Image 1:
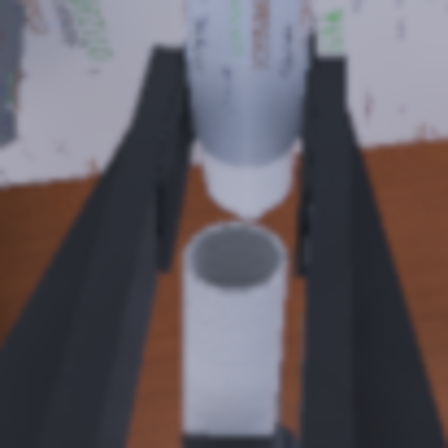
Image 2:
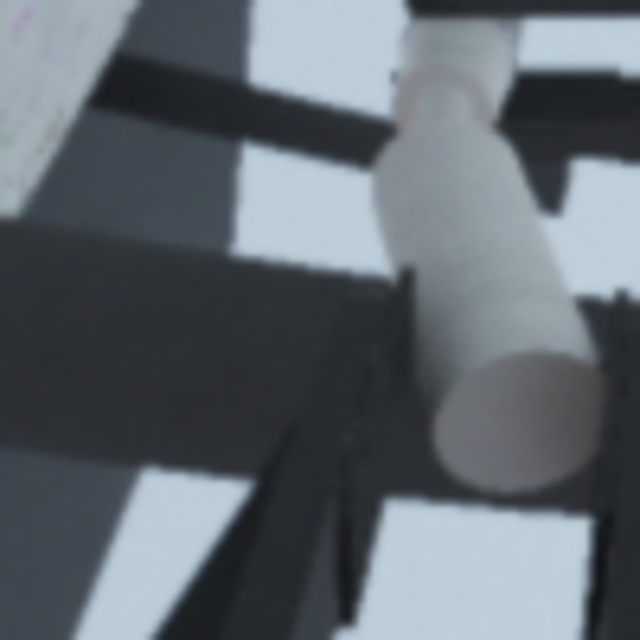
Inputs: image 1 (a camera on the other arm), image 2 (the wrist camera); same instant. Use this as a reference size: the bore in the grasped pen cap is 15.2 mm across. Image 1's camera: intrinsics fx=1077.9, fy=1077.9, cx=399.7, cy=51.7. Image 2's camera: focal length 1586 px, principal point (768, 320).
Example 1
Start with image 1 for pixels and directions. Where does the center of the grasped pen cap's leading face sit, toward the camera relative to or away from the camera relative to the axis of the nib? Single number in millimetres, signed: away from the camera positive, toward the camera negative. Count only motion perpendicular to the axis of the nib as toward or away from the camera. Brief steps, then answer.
Image 1: leading end at (235, 256), nib at (249, 208)
Image 2: leading end at (445, 184), nib at (431, 148)
Let g be the gap along the axis, d the offset away from image 1's camera, and s the offset to the right in image 1
s ≈ -2.5 mm
In image 1 it looks 8.1 mm out along the axis: 0.5 g - 0.87 d - 0.01 s = 8.1
In image 2 it looks 3.5 mm out along the axis: 0.52 g + 0.09 d + 0.85 s = 3.5
Solving: g = 11.3 mm, d = -2.8 mm
So: -2.8
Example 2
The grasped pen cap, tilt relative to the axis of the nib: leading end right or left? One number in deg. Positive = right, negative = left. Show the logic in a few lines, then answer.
Leading end at (235, 256)
30 mm back along its center line: (231, 372)
If it were straight, that would be at (238, 329)
The difference has a component of 6.9 px left
At about 5.37 px/mm, that's 6.9 / 5.37 = 1.3 mm
Its back end leans asin(1.3 / 30) = 2° that way, so its leading end points right
So: 2
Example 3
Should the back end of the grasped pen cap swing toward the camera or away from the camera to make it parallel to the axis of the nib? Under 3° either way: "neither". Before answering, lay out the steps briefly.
Leading end at (235, 256)
30 mm back along its center line: (231, 372)
If it were straight, that would be at (238, 329)
The difference has a component of 45.2 px toward the camera
At about 5.07 px/mm, that's 45.2 / 5.07 = 8.9 mm
Its back end leans asin(8.9 / 30) = 17° that way, so its leading end points away from the camera
So: away
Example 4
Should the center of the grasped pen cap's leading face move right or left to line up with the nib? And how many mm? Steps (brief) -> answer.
Leading end at (235, 256), nib at (249, 208)
Gap along the axis ≈ 11.2 mm
Pushed straight on, it lands at (234, 224)
Its miss has a component of 15.3 px left
Scale that way ≈ 6.22 px/mm
Offset = 15.3 / 6.22 = 2.5 mm
So: right, 2.5 mm
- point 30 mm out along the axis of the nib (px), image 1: (250, 289)
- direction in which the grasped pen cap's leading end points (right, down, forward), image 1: [0.11, -0.82, -0.56]
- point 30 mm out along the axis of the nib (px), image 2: (391, 289)
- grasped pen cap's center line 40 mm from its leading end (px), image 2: (517, 397)
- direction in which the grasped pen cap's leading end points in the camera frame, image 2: [-0.33, -0.58, 0.75]
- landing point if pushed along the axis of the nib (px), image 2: (457, 136)
